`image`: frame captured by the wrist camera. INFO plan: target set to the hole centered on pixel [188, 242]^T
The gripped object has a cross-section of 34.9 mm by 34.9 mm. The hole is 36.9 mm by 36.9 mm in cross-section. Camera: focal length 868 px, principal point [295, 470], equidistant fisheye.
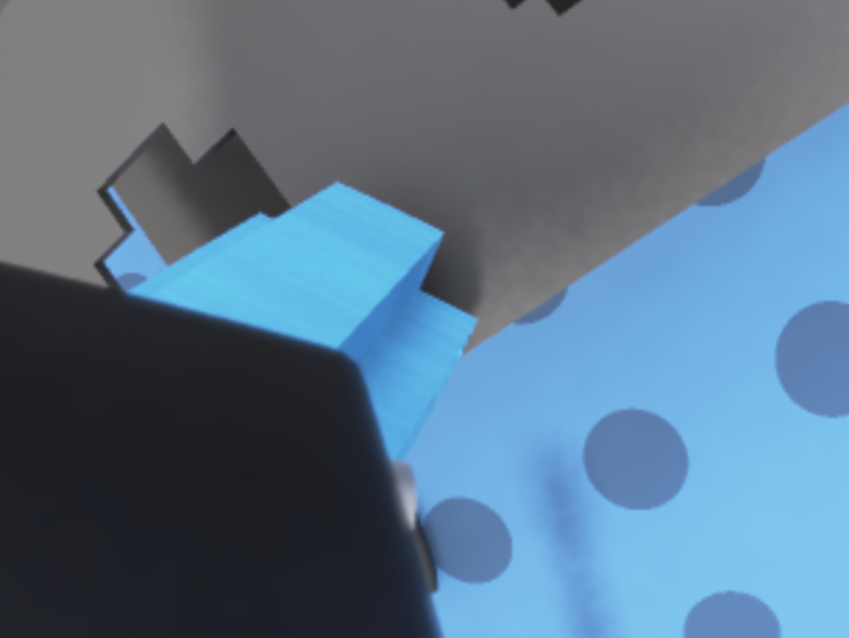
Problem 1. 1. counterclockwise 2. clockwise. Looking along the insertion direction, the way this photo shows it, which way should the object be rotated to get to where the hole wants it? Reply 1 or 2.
2
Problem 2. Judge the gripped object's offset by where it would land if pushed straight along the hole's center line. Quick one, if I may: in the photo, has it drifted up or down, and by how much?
Down, 17.6 mm
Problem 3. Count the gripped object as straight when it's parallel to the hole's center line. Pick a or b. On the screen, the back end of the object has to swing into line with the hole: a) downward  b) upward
b
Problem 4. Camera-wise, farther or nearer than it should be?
Nearer
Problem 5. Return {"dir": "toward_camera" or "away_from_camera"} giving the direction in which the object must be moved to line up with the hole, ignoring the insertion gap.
{"dir": "away_from_camera"}
